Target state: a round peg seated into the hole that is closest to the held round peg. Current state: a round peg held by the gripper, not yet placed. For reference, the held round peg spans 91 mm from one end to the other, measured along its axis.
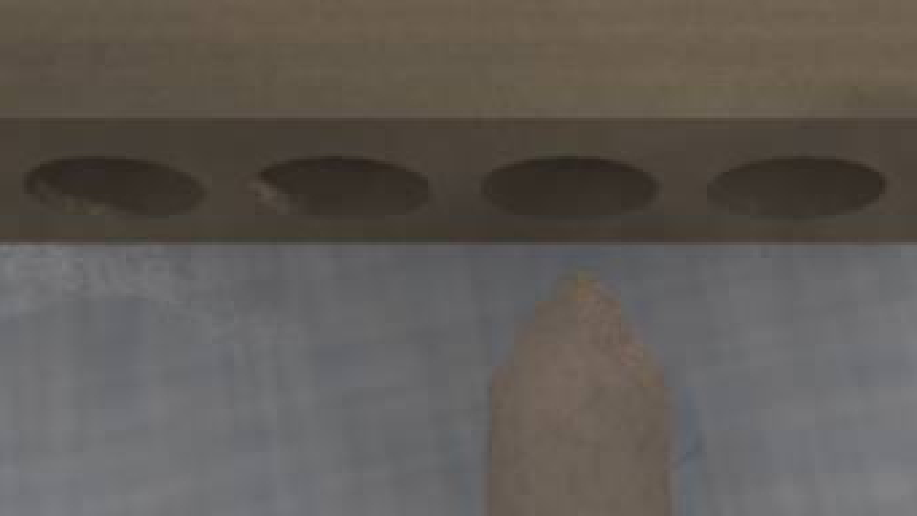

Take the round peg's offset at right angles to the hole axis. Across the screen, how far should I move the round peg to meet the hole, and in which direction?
0.8 mm to the left
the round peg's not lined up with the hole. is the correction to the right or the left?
to the left
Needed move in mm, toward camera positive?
-4.2 mm
